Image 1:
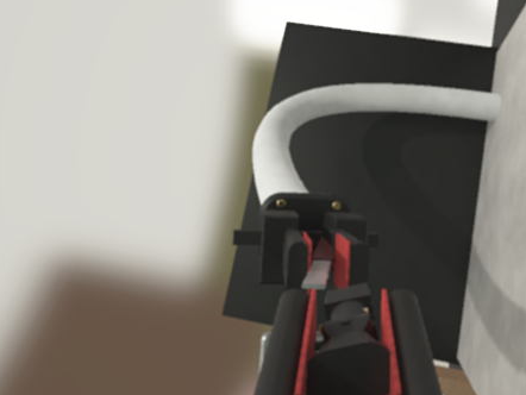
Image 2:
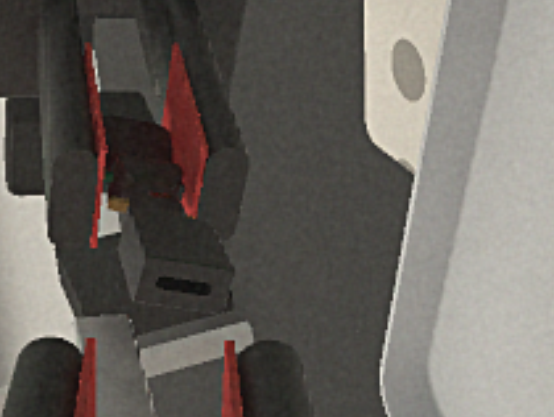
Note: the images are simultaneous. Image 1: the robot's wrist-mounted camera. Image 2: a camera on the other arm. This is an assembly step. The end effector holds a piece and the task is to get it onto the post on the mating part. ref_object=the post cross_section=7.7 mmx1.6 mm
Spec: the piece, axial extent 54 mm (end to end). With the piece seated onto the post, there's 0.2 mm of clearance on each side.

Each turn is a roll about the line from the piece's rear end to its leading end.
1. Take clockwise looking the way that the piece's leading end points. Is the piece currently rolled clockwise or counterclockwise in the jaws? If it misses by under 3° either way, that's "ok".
counterclockwise

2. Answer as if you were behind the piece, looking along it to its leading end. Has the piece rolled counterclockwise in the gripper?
yes

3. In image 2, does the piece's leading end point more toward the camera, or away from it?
toward

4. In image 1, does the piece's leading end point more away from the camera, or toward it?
away

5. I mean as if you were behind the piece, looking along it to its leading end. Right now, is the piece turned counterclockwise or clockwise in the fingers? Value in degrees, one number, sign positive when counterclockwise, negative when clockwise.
+12
